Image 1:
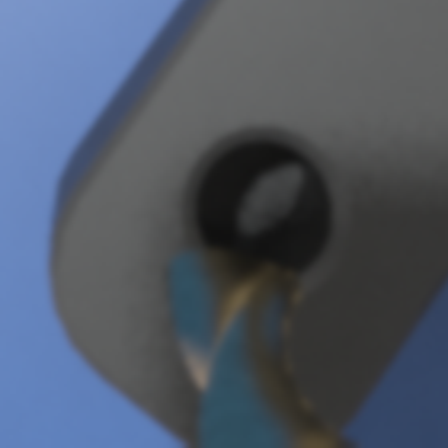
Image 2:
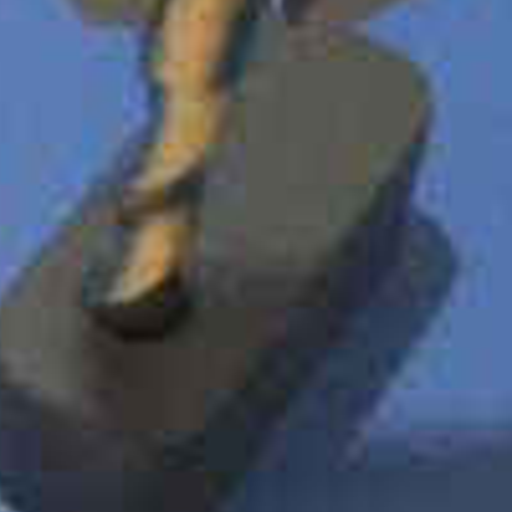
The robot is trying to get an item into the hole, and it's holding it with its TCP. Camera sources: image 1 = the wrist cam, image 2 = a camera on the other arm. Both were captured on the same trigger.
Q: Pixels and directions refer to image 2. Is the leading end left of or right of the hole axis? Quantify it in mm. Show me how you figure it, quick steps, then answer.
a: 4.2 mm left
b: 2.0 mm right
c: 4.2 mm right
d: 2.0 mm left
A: Leading end at (121, 303), hole at (143, 295)
Gap along the axis ≈ 3.9 mm
Pushed straight in, it lands at (118, 328)
Its miss has a component of 21.5 px left
Scale that way ≈ 10.65 px/mm
Offset = 21.5 / 10.65 = 2.0 mm
=> d
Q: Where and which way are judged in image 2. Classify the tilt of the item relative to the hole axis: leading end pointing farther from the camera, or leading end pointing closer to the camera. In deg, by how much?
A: farther, 11 deg
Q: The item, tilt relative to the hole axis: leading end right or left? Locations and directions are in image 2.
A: left
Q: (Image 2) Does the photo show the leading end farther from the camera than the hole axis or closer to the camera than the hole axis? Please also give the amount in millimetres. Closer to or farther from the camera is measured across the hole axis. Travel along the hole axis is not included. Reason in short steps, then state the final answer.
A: Leading end at (121, 303), hole at (143, 295)
Gap along the axis ≈ 3.9 mm
Pushed straight in, it lands at (118, 328)
Its miss has a component of 35.2 px closer to the camera
Scale that way ≈ 8.53 px/mm
Offset = 35.2 / 8.53 = 4.1 mm
=> closer, 4.1 mm
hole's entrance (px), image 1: (265, 214)
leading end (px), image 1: (230, 281)
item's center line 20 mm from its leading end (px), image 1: (272, 426)
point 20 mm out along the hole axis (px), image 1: (297, 269)
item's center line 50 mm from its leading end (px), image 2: (200, 28)
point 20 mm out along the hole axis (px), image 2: (158, 162)
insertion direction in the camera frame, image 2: [0.04, 0.65, 0.76]
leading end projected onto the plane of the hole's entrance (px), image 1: (226, 270)
